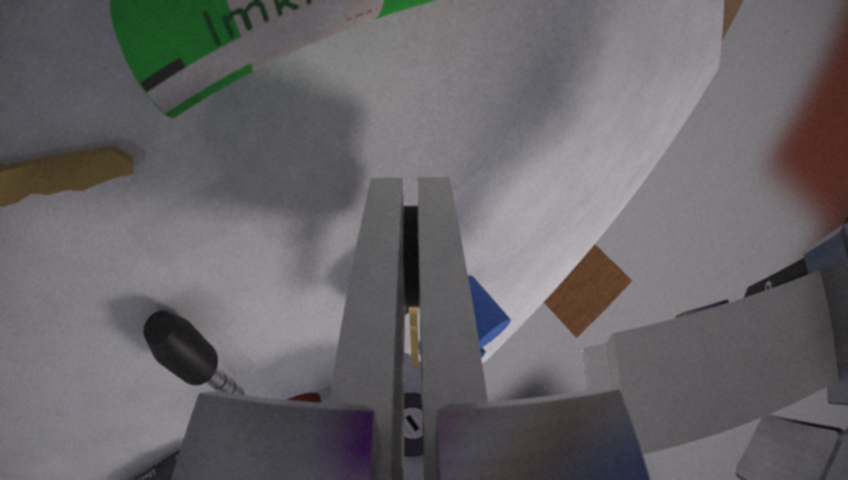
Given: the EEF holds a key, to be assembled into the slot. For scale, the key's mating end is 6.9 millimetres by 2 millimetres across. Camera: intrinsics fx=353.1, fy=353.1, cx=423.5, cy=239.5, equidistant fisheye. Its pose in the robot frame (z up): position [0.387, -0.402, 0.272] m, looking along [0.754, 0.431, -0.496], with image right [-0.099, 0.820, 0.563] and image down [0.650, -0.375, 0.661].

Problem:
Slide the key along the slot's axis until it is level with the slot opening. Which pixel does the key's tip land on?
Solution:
[407, 397]

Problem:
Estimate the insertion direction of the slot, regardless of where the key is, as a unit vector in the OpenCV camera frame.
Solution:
[-0.10, 0.65, 0.75]

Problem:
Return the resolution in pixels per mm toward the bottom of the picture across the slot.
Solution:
2.4

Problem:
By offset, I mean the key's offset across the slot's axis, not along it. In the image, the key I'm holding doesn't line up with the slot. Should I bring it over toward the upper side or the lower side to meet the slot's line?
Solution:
lower

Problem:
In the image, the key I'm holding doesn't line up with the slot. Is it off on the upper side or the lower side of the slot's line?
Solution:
upper

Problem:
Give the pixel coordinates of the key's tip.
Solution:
[415, 362]

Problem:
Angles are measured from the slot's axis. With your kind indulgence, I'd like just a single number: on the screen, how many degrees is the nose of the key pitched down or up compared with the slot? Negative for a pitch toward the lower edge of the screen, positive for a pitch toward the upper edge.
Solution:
-12°

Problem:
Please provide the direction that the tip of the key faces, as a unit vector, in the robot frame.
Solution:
[0.97, -0.04, 0.23]

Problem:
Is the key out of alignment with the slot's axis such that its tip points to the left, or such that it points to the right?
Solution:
Right

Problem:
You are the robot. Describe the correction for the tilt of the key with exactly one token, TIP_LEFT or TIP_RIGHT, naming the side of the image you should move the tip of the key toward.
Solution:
TIP_LEFT

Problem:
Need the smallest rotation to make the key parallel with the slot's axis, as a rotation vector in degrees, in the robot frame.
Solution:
[0, 13, 2]

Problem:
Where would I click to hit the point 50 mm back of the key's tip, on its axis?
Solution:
[411, 226]

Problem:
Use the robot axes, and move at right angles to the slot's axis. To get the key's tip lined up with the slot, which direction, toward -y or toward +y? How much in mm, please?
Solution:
-y, 4 mm

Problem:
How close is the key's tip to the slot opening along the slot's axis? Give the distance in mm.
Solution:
Hard to tell from nearly end-on: about 32 to 47 mm. A side view would settle it.

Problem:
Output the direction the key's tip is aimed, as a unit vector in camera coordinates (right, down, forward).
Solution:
[0.00, 0.80, 0.60]

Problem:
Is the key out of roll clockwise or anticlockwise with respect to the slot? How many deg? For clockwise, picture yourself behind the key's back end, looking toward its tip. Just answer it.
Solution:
Clockwise, 34°

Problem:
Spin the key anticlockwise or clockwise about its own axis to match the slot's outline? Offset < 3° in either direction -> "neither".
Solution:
Anticlockwise

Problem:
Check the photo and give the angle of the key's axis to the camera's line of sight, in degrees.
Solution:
33°

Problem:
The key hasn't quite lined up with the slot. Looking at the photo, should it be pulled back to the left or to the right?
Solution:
It should be pulled back to the right.

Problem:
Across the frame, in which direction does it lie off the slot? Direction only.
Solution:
left

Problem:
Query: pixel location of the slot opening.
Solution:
[412, 423]
